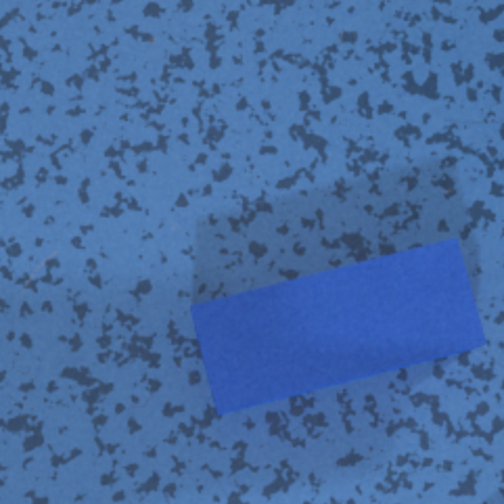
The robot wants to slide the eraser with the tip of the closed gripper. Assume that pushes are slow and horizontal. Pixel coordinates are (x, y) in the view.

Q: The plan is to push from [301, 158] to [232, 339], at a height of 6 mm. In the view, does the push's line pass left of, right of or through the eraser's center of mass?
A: Left of it

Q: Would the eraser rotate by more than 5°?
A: Yes
